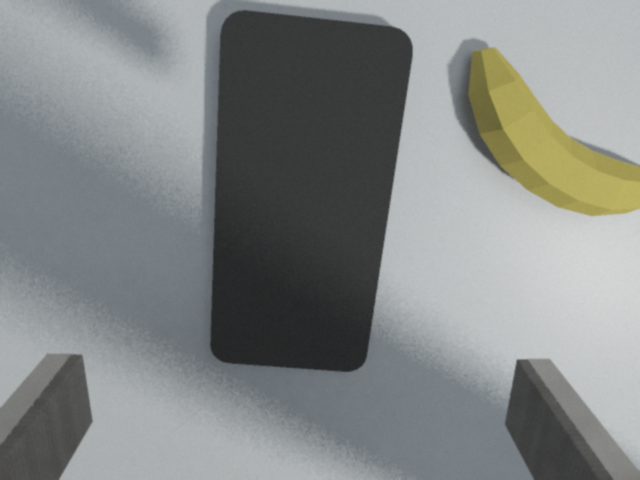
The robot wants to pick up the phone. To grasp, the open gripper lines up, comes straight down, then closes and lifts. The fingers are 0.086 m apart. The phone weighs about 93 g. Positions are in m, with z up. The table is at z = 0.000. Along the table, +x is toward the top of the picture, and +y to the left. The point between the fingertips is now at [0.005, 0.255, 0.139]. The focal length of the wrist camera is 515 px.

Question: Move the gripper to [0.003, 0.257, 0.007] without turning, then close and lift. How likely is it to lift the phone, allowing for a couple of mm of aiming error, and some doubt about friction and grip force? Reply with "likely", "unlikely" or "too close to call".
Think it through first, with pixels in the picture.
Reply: Open fingertips: [204, 210] and [396, 214]
Their height above the table: 0.007 m
Way in: clear.
The fingers overlap it by 0.003 m from their tips.
Width at the pads: 0.077 m
Once gripped, the pads press on it about 5° from head-on.
Weight: about 93 g
Center of mass: [302, 210], 0.000 m horizontally from the middle of where it's gripped
The pads can hold that.
Answer: likely
